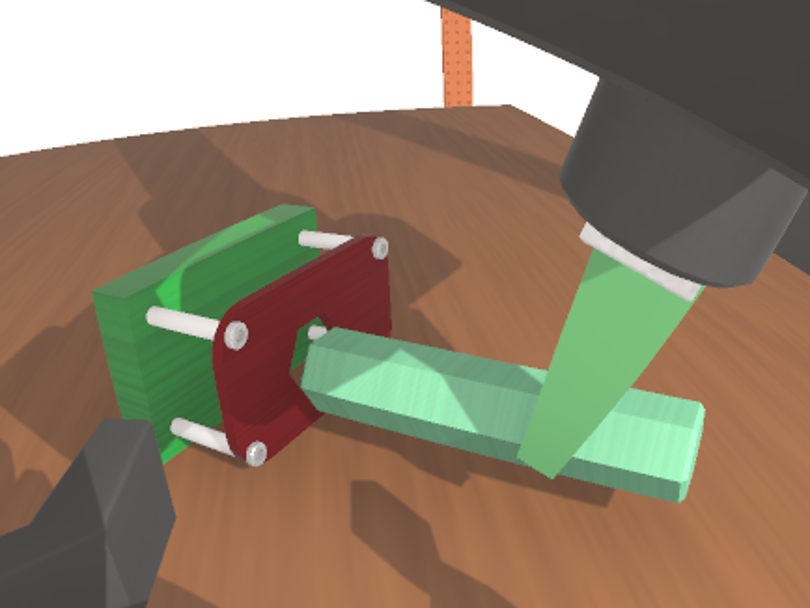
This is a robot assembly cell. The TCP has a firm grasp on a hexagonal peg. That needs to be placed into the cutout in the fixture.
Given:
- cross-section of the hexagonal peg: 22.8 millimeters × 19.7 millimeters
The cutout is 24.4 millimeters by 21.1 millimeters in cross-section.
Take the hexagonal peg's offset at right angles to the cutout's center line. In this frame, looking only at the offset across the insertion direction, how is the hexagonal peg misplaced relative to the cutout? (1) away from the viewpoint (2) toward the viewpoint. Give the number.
2

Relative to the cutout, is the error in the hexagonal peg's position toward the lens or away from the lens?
Toward the lens

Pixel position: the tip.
(322, 367)

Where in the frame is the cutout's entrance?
(315, 355)

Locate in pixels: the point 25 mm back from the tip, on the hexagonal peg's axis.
(403, 387)

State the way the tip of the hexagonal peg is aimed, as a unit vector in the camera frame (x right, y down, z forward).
[-0.87, -0.18, 0.45]

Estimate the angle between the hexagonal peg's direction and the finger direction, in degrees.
68°

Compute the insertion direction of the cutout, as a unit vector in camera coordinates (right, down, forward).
[-0.87, -0.18, 0.45]

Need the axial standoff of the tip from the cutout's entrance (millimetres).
7.0 mm

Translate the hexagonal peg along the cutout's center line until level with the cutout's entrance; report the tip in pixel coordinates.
(301, 362)

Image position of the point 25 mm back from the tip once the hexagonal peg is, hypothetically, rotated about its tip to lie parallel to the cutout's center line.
(403, 387)

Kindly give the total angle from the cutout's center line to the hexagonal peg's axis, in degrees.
0°
